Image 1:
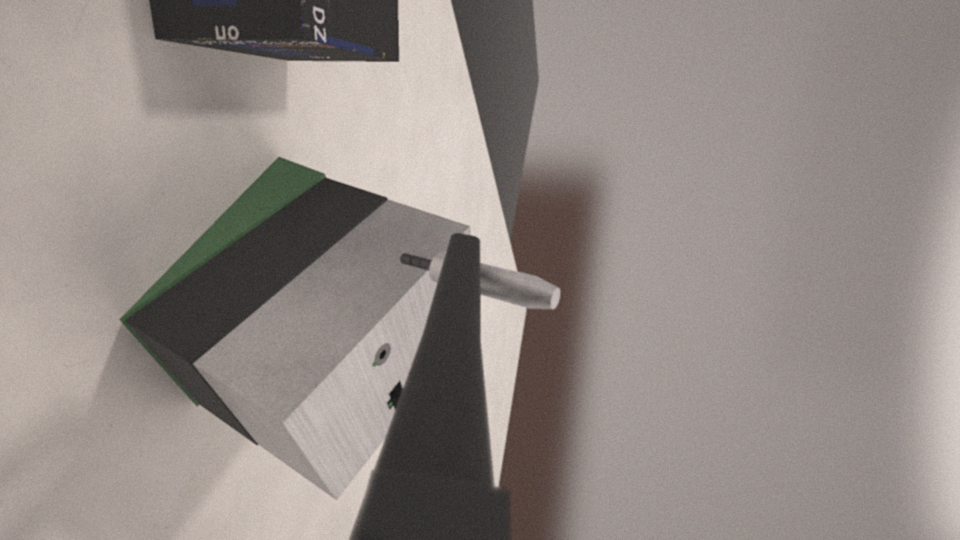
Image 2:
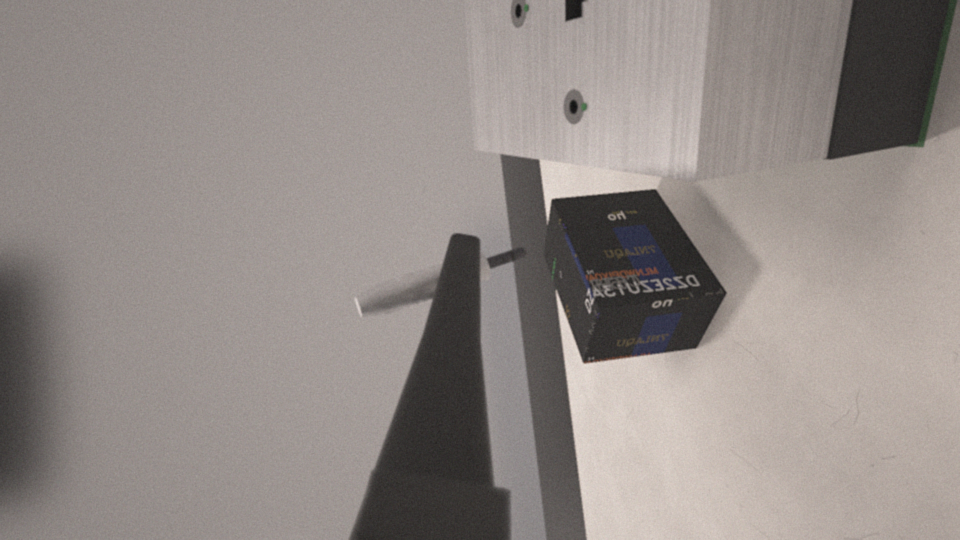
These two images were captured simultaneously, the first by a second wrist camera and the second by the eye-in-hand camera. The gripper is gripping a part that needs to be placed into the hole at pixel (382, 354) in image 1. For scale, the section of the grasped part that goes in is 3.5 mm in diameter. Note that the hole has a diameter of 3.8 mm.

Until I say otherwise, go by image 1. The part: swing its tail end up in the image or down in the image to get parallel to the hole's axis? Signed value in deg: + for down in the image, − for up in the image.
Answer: 5
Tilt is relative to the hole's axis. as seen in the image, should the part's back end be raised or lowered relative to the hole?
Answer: it should be lowered.
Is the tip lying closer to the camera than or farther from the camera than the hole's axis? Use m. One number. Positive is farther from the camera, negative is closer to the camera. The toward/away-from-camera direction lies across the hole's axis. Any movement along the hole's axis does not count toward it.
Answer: -0.0292
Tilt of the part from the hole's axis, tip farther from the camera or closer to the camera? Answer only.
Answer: Farther
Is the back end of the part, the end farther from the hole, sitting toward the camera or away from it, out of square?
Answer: Toward the camera
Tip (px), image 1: (402, 257)
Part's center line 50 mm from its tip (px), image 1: (548, 296)
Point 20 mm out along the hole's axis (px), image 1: (426, 376)
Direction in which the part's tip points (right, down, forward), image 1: [-0.85, -0.22, 0.49]
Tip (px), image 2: (523, 251)
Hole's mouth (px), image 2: (573, 107)
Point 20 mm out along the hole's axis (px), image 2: (508, 112)
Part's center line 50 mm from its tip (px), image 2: (366, 304)
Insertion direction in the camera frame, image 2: [0.89, -0.20, 0.41]
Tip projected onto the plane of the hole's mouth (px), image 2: (549, 246)
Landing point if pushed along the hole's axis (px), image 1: (379, 248)
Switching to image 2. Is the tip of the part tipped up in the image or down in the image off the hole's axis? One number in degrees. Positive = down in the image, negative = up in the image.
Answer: -6
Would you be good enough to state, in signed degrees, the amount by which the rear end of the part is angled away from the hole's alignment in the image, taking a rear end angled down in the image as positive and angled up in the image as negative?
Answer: +6°
